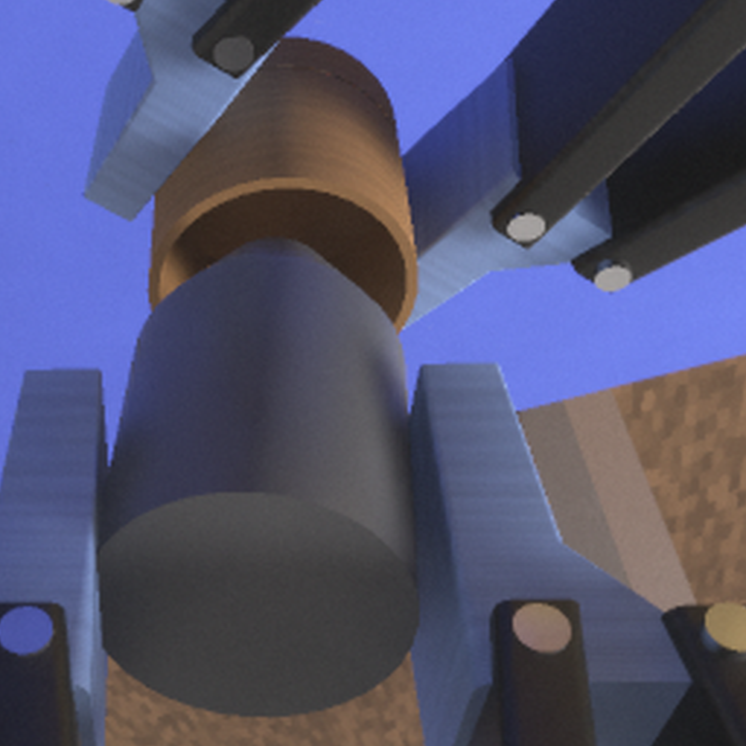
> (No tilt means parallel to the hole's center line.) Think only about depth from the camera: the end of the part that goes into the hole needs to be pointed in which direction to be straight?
Toward the camera
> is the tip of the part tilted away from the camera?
yes
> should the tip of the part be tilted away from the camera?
no
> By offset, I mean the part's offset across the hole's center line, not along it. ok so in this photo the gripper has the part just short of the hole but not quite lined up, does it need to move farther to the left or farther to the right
farther to the right
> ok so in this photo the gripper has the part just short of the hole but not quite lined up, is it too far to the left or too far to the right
too far to the left
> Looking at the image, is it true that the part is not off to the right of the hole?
Yes
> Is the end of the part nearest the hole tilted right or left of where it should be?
right
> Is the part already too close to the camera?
Yes
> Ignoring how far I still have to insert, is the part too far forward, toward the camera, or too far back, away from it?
It's too far forward.
